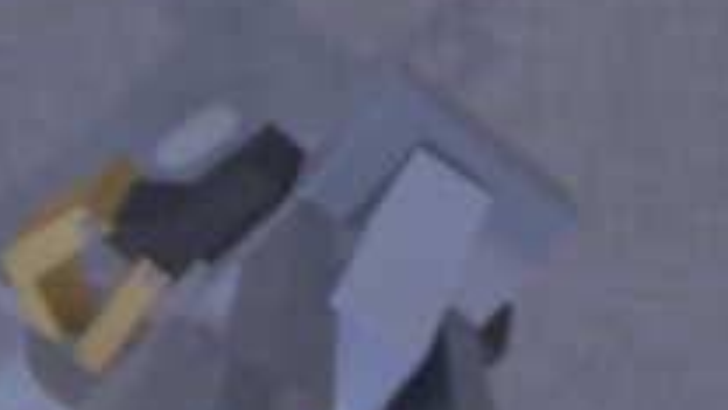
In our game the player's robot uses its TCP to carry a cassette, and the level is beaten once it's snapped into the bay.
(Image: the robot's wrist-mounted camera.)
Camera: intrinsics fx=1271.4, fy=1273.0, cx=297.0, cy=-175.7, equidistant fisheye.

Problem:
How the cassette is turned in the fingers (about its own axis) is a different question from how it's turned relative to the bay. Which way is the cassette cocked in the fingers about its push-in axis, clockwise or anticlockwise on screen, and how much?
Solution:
anticlockwise, 11°
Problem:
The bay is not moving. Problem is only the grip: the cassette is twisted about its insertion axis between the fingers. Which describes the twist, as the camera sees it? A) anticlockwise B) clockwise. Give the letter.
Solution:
A
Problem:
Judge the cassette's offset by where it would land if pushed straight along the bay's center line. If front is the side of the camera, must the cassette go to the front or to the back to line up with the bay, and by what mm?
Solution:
To the back, 4.2 mm.
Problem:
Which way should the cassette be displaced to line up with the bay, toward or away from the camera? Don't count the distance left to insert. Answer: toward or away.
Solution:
away
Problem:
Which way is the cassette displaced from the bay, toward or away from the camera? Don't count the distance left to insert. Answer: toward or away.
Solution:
toward
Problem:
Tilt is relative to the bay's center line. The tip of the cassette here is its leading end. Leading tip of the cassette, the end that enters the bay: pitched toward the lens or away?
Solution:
Toward the lens
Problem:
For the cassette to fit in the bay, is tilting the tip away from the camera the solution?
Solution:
Yes
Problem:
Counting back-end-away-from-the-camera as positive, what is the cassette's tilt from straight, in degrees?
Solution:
2 degrees
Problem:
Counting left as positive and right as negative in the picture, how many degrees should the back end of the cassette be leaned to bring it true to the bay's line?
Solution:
-16°
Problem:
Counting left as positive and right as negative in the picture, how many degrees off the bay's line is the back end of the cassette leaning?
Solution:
16°
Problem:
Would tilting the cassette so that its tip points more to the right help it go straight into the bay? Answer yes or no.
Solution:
no
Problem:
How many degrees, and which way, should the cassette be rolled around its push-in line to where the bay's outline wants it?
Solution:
10° clockwise.
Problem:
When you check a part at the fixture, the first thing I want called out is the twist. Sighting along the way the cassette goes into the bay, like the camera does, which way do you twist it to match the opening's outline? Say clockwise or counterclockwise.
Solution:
clockwise
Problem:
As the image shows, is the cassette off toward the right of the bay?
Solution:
Yes
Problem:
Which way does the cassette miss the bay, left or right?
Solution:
right
